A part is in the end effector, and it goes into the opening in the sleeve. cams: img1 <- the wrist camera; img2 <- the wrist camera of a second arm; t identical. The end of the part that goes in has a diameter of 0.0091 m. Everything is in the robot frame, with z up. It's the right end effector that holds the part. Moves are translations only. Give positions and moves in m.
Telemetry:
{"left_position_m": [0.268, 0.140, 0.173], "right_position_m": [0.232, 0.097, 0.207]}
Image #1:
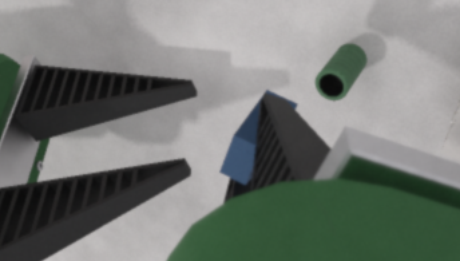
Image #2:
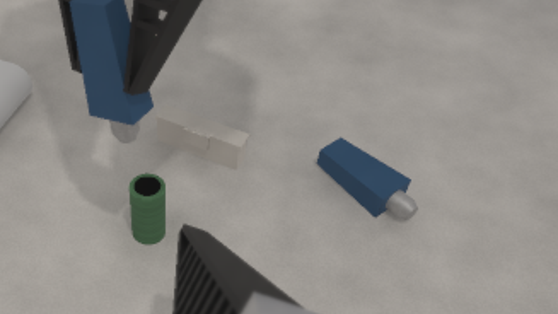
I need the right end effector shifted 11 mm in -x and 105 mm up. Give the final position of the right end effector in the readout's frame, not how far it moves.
[0.221, 0.097, 0.312]
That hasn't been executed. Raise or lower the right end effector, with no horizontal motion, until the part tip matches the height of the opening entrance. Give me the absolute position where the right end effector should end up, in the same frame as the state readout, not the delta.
[0.232, 0.097, 0.177]
